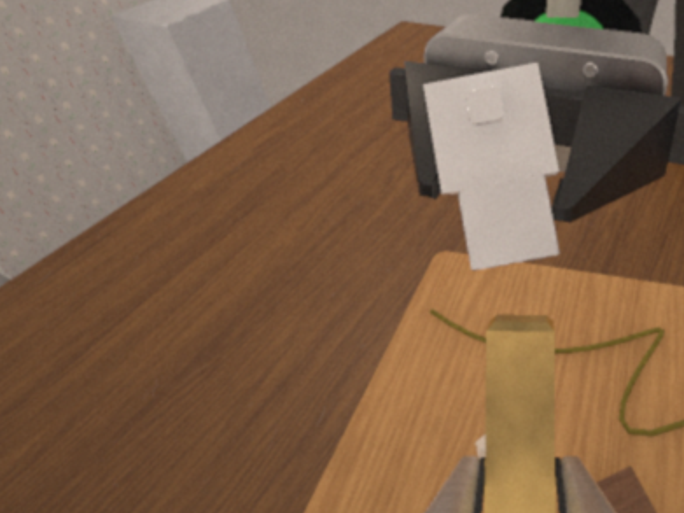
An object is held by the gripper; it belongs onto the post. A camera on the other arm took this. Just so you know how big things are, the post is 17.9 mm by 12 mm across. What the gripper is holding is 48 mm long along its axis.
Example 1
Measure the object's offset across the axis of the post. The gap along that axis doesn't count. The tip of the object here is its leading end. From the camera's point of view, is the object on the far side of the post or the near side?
The near side
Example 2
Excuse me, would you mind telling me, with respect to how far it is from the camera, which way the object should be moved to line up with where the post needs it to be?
Farther from the camera
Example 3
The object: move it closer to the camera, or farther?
Farther
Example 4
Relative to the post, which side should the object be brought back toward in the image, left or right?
Right
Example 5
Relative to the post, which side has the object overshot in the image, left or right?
Left
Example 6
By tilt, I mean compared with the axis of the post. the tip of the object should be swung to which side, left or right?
left
